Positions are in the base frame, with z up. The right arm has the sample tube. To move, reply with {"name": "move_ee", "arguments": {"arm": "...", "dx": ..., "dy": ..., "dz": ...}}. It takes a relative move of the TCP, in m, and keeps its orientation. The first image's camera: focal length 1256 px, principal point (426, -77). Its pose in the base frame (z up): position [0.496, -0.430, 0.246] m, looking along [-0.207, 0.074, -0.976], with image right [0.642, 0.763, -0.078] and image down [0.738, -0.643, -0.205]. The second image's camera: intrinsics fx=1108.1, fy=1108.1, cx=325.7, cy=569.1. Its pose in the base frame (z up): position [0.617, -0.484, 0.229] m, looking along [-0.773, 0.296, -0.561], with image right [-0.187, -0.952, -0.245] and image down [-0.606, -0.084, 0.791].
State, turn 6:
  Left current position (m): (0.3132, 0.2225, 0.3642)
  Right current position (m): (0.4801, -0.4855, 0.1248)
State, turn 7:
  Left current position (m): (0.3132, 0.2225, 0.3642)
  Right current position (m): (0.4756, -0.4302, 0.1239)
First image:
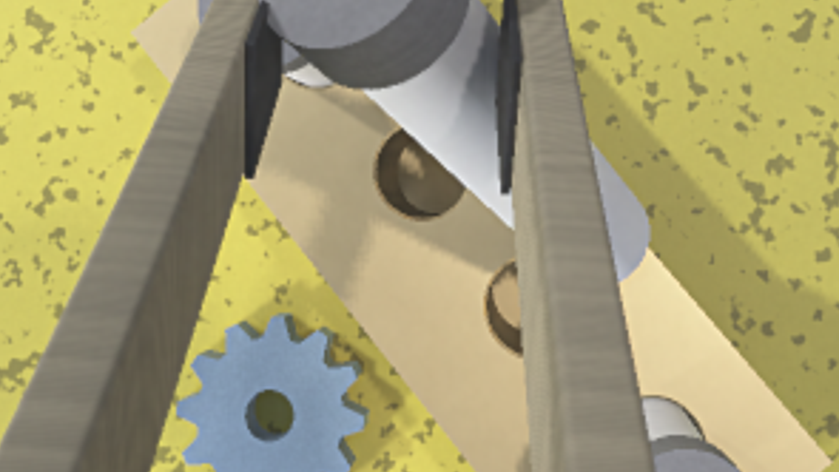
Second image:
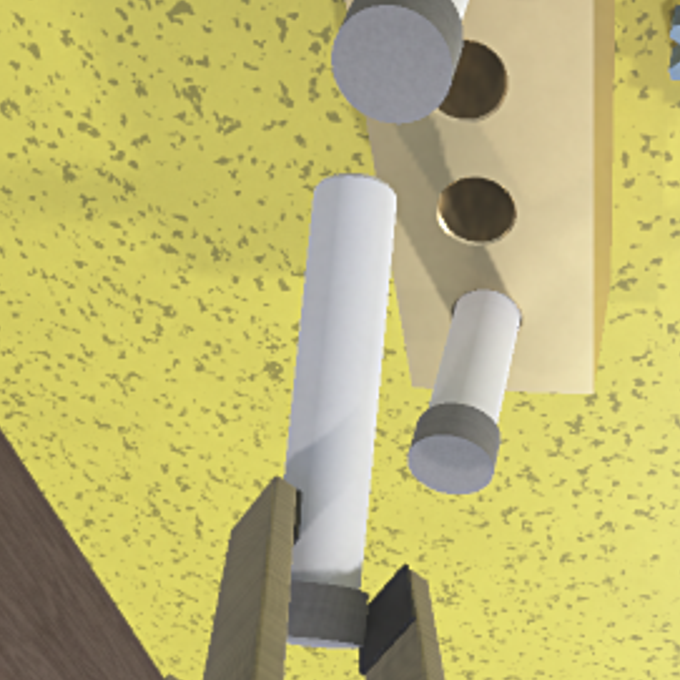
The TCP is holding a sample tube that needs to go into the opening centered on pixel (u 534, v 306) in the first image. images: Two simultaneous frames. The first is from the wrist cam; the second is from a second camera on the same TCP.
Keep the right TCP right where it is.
{"name": "move_ee", "arguments": {"arm": "right", "dx": 0.0000, "dy": 0.0000, "dz": 0.0000}}
